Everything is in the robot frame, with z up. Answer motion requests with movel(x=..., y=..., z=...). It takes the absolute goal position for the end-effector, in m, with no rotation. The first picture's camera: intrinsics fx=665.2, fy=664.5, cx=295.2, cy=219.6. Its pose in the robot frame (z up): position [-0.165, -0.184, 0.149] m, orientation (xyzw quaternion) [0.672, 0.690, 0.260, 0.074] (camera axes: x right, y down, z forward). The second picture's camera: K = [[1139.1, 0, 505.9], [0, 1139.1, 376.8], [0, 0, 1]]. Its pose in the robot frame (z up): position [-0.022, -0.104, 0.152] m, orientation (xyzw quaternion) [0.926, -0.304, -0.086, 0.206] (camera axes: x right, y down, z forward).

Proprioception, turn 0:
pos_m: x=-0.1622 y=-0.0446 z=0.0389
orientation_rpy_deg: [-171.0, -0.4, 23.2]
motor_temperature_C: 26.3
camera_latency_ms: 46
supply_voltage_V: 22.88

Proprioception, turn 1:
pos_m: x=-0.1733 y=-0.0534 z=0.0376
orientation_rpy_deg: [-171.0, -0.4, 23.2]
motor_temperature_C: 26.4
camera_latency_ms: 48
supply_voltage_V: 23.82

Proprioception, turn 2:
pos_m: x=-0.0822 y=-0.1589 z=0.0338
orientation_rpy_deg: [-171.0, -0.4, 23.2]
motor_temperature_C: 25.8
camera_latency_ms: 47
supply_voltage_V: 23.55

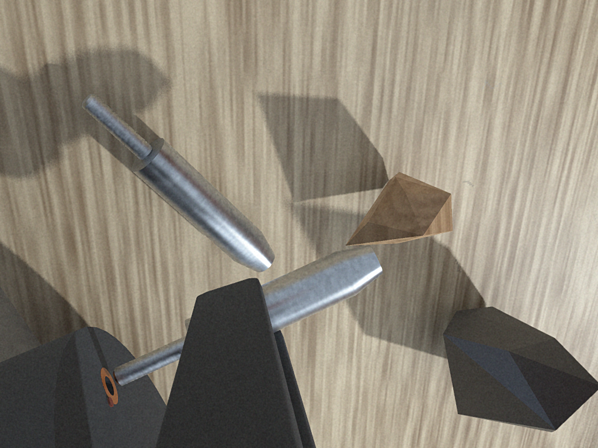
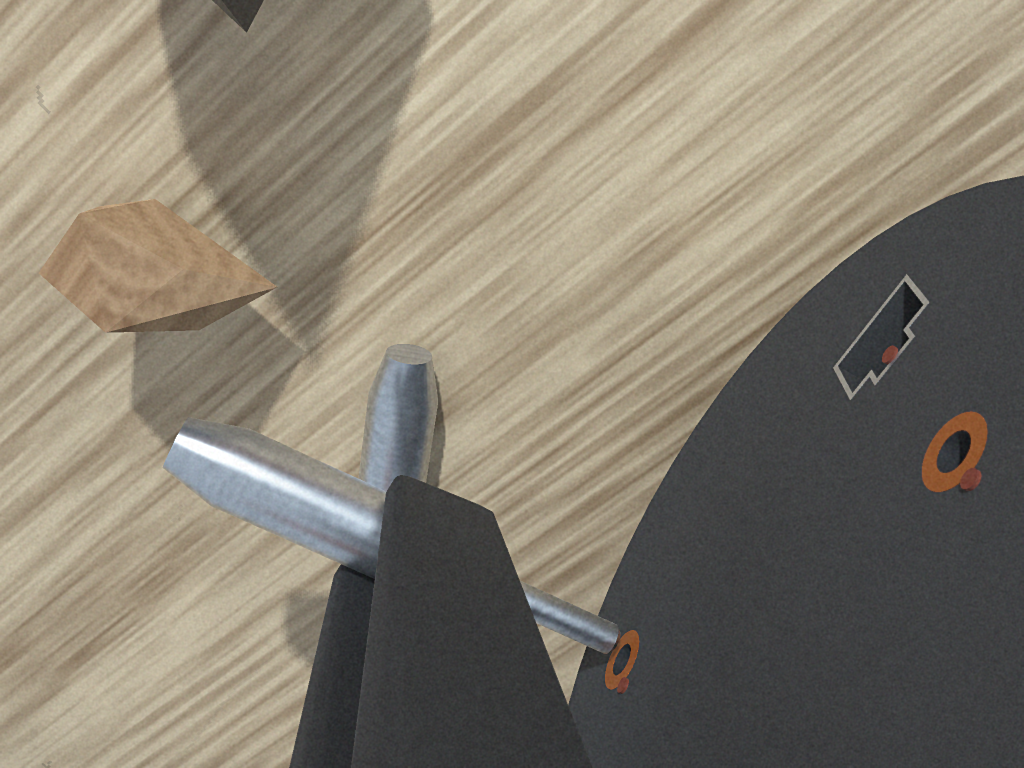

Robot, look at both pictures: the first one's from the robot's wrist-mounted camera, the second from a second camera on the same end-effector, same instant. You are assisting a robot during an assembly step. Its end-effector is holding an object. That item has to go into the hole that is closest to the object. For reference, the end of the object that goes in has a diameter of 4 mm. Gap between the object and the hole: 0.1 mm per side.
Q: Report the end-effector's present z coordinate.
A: 0.0338
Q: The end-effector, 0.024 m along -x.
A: movel(x=-0.1062, y=-0.1589, z=0.0338)
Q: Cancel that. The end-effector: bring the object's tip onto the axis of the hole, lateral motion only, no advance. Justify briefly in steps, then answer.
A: Now at x=-0.0822 y=-0.1589 z=0.0338
Move by x=-0.0005 y=-0.0002 z=0.0022
x: -0.0822 - 0.0005 = -0.0827
y: -0.1589 - 0.0002 = -0.1591
z: 0.0338 + 0.0022 = 0.0360
=> movel(x=-0.0827, y=-0.1591, z=0.0360)
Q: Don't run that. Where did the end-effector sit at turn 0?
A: x=-0.1622 y=-0.0446 z=0.0389
